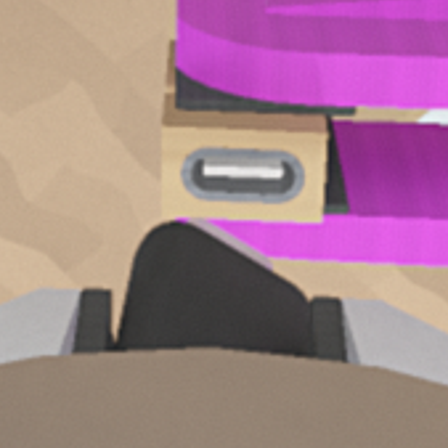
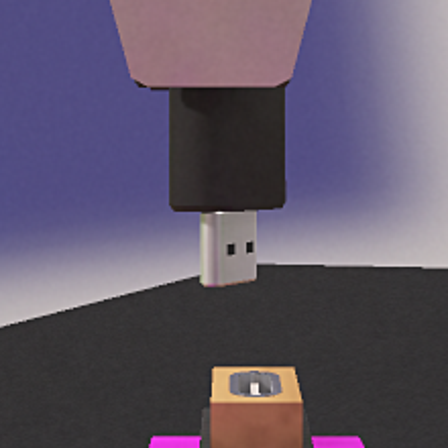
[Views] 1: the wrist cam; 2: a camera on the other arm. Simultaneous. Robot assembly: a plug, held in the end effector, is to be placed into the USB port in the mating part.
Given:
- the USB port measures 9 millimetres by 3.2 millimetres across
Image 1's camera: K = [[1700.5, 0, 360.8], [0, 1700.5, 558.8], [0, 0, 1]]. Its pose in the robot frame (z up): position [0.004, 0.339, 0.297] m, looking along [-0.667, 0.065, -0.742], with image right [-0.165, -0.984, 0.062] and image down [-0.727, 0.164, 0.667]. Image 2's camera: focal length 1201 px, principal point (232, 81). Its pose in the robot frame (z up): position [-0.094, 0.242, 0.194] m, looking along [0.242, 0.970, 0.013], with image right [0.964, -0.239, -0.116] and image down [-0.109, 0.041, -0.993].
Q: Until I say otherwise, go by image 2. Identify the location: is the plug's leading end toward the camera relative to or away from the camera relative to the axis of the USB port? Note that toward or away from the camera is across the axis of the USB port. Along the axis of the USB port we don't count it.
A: Away
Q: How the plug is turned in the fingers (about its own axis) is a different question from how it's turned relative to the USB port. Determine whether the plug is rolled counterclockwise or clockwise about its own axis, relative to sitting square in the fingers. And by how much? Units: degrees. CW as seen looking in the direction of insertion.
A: Clockwise, 30 degrees
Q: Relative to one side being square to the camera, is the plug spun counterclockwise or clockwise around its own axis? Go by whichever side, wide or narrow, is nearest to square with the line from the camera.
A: Clockwise
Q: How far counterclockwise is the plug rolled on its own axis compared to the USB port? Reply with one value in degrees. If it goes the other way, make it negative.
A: -30
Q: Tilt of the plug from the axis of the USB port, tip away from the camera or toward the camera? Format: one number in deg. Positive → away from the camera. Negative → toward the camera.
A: -3
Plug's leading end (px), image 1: (227, 248)
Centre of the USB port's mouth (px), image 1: (243, 175)
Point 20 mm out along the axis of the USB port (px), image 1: (244, 278)
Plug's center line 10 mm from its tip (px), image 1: (221, 303)
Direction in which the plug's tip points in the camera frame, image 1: [-0.01, -0.58, 0.82]
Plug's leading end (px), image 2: (229, 282)
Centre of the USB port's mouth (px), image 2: (255, 383)
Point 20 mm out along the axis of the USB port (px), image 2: (255, 172)
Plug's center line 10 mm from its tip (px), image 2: (229, 178)
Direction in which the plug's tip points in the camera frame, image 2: [0.00, 1.00, -0.07]
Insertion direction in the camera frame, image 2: [0.00, 1.00, -0.02]
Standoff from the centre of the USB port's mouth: 9.4 mm
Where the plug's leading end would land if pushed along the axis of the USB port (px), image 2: (229, 380)
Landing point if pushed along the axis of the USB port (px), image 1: (228, 201)
